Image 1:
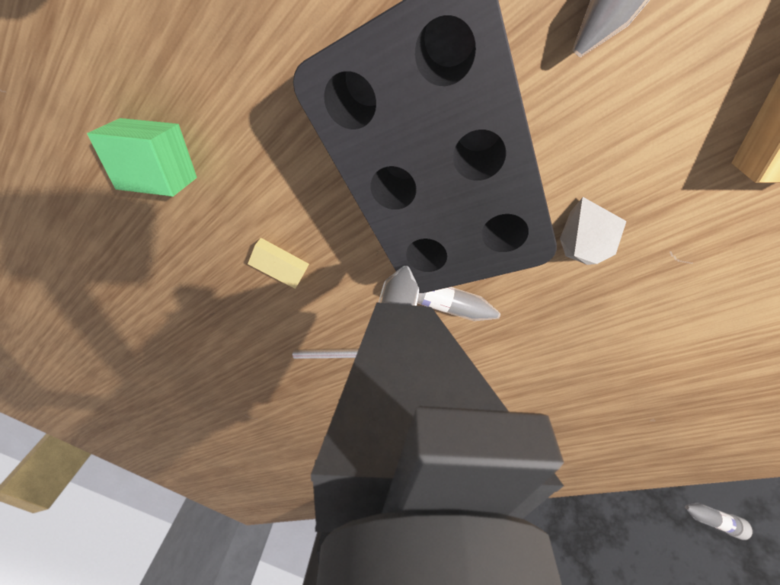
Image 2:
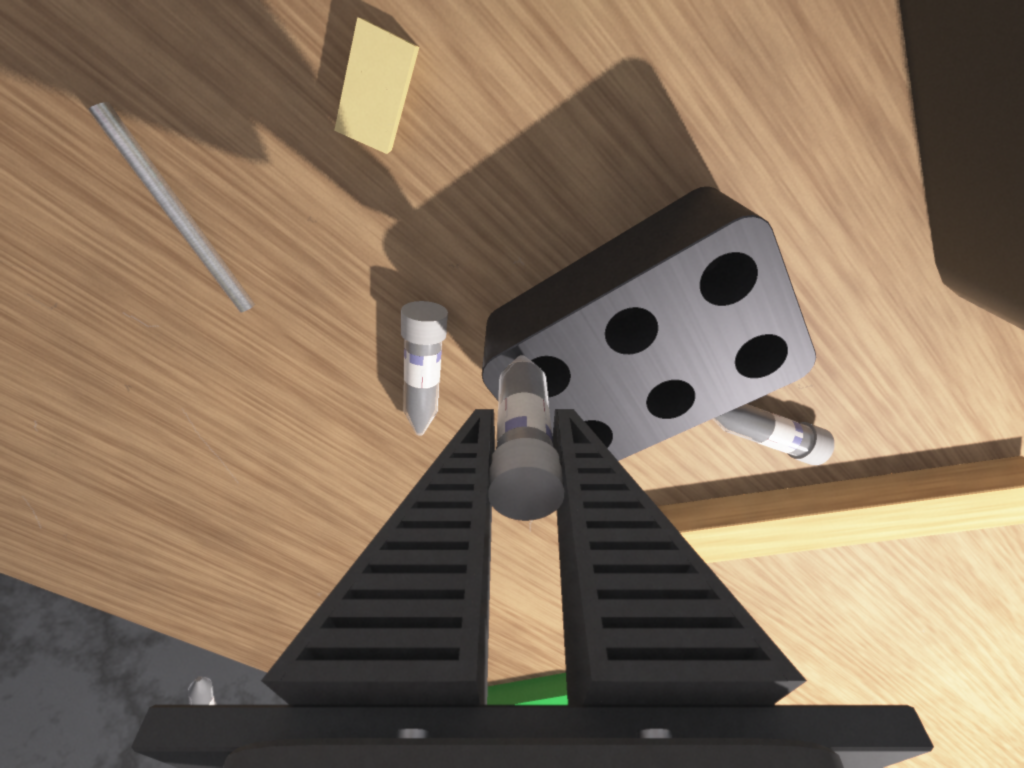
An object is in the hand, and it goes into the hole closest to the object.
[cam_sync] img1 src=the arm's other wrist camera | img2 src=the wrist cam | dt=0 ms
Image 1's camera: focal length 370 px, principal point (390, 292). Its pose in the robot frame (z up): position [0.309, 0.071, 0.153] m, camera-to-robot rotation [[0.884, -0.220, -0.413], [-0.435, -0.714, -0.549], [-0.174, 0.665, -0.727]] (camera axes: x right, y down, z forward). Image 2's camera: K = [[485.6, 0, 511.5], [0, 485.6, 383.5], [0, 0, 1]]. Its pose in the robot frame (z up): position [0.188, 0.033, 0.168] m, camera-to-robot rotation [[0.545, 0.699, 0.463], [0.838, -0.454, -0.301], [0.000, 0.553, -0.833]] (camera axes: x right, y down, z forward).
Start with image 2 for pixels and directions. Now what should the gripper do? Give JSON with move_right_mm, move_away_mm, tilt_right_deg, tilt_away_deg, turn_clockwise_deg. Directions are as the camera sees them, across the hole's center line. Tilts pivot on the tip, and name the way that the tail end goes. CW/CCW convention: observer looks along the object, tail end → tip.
{"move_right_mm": 7.2, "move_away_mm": 7.7, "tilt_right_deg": 0, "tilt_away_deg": 0, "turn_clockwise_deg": 0}
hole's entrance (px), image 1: (426, 255)
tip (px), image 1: (405, 269)
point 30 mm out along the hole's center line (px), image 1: (417, 309)
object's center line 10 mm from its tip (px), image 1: (401, 285)
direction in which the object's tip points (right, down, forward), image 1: [0.17, -0.66, 0.73]
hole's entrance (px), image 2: (545, 377)
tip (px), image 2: (521, 360)
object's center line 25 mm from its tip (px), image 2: (523, 407)
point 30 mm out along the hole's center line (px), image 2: (552, 437)
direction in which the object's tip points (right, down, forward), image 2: [0.00, -0.55, 0.83]
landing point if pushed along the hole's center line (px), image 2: (521, 358)
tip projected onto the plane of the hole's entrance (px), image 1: (405, 267)
